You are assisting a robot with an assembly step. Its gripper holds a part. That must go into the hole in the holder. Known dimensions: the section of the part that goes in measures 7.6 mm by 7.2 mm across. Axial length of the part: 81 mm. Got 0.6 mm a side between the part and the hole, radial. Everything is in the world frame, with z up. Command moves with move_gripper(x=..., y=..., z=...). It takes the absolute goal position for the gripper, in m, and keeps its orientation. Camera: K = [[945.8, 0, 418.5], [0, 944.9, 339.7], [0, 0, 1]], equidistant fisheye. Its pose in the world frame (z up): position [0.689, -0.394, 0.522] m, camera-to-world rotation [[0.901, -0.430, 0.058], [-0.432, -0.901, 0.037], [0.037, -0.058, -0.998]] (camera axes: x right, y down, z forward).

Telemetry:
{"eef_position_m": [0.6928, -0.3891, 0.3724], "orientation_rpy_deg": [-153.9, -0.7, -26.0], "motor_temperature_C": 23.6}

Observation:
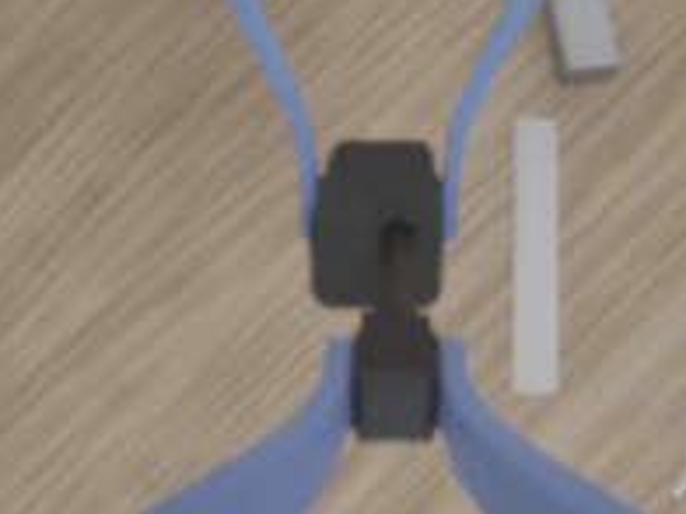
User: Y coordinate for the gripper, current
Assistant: -0.3891 m
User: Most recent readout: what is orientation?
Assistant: [-153.9, -0.7, -26.0]
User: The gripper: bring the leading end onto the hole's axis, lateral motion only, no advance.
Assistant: move_gripper(x=0.6929, y=-0.3892, z=0.3723)
